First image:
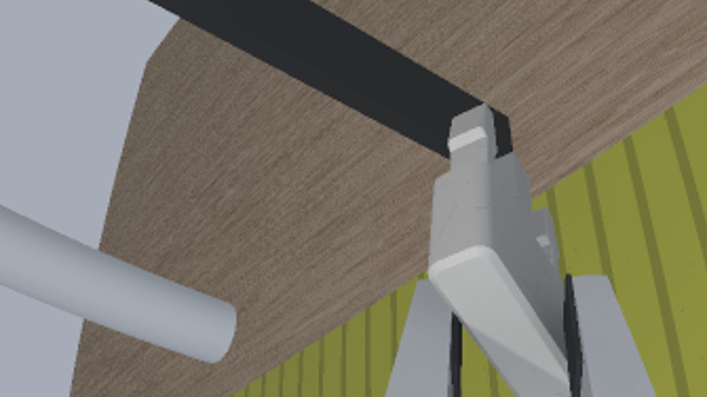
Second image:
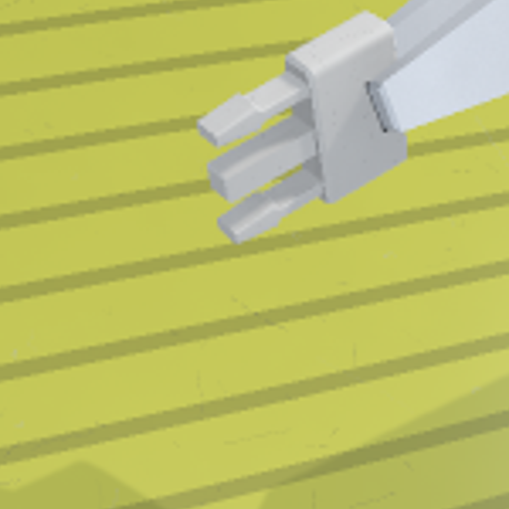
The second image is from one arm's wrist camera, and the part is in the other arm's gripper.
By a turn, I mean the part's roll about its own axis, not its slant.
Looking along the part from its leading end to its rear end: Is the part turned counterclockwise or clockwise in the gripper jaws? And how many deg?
clockwise, 26°
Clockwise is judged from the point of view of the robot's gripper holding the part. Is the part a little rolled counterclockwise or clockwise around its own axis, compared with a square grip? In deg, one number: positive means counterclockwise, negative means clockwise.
26
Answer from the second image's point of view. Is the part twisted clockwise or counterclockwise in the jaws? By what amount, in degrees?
clockwise, 26°
